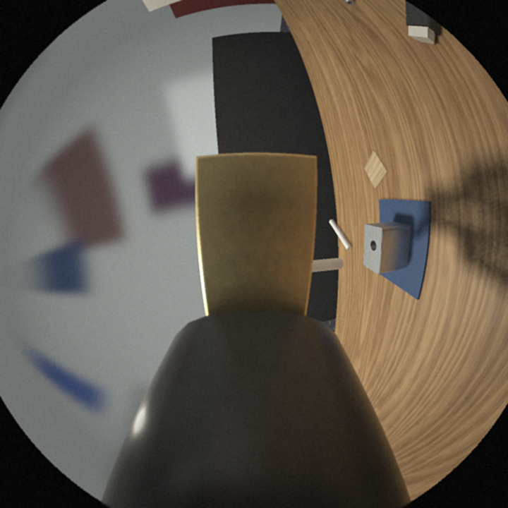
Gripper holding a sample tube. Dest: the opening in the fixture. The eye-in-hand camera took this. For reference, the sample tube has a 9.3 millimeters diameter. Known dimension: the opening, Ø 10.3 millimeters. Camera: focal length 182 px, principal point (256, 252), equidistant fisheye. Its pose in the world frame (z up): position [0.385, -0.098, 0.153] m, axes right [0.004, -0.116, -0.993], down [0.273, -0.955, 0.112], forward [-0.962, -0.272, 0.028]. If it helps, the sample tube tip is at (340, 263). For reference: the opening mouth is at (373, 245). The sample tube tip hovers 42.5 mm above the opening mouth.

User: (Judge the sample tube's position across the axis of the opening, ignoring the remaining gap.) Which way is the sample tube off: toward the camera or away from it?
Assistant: Toward the camera, 8 mm.

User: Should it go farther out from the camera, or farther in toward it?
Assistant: Farther out from the camera, 8 mm.

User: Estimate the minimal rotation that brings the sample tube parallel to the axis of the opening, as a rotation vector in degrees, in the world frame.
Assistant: [4, -4, 0]

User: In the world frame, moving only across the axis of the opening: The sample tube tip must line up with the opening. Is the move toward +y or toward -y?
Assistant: +y

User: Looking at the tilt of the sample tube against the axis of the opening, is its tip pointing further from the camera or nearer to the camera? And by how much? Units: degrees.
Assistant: 5° further

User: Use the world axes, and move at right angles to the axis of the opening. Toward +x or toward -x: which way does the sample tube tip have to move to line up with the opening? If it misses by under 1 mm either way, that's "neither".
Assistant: -x

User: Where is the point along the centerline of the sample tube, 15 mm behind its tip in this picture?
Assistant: (325, 264)

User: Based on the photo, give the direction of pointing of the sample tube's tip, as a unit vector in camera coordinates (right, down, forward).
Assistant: [1.00, -0.06, 0.06]

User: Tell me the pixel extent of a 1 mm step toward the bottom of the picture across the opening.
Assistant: 1.0
